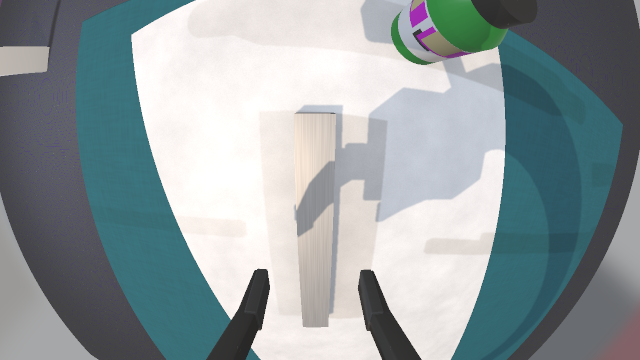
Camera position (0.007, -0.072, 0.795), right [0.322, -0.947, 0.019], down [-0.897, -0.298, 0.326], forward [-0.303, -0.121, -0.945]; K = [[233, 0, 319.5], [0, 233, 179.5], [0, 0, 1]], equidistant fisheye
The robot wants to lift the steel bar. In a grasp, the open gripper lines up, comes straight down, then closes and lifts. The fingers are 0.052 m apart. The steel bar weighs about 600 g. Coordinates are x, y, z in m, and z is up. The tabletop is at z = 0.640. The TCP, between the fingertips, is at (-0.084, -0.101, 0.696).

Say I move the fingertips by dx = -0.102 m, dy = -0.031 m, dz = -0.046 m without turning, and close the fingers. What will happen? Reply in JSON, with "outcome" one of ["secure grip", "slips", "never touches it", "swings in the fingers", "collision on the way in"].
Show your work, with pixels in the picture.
Open fingertips: (286, 322) and (338, 322)
Their height above the table: 0.009 m
Way in: clear.
The fingers overlap it by 0.007 m from their tips.
Width at the pads: 0.024 m
Once gripped, the pads press on it head-on.
Weight: about 600 g
Center of mass: (314, 245), 0.095 m horizontally from the middle of where it's gripped
That's more twist than the pads can resist.
Answer: {"outcome": "swings in the fingers"}
